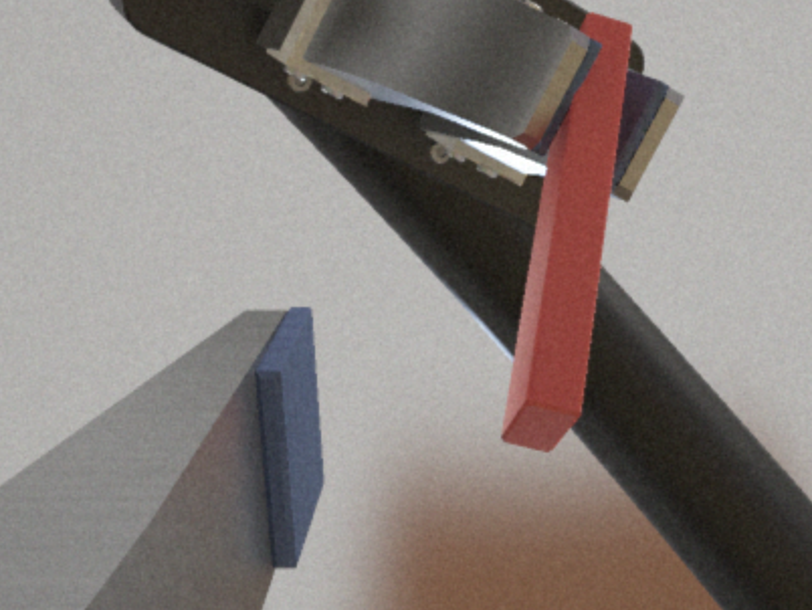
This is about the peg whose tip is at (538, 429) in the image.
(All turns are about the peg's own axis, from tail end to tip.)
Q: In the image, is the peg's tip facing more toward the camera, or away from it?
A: toward
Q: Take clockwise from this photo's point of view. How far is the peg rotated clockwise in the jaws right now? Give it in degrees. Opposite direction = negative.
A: -22.9
